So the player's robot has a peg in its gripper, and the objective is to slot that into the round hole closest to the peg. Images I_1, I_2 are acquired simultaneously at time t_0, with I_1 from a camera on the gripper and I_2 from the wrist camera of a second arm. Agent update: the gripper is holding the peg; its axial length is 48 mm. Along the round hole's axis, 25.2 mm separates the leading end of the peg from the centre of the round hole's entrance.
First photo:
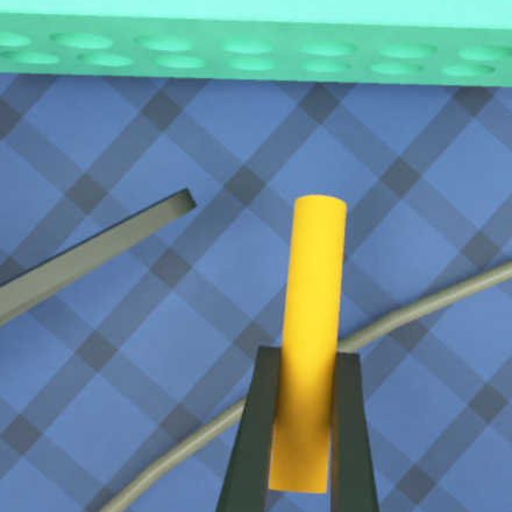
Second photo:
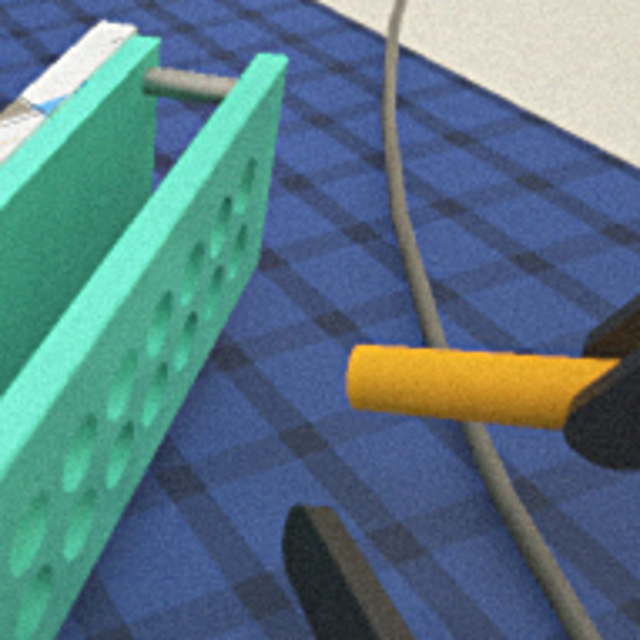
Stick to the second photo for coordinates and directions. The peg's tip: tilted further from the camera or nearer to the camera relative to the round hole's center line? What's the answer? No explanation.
further

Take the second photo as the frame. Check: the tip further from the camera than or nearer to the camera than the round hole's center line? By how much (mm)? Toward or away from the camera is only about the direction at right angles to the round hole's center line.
nearer, 2 mm

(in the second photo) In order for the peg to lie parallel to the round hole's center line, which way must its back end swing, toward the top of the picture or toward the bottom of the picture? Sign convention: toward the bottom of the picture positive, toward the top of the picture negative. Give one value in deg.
10.8

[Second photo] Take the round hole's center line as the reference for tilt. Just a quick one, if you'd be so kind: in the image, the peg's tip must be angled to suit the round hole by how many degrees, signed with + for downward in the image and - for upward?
-10.8°
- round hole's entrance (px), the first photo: (325, 66)
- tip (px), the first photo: (320, 204)
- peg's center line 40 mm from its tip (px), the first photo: (301, 437)
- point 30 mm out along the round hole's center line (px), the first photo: (322, 231)
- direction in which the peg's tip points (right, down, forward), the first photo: [0.07, -0.95, 0.29]
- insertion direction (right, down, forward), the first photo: [0.02, -1.00, -0.02]
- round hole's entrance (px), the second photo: (186, 341)
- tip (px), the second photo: (357, 377)
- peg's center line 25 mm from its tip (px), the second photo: (564, 394)
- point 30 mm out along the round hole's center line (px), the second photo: (390, 398)
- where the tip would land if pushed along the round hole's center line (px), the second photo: (186, 330)
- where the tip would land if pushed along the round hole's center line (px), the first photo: (323, 62)

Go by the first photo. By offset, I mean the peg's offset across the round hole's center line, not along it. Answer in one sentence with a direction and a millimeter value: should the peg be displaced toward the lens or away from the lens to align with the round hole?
It should be displaced 3 mm away from the lens.
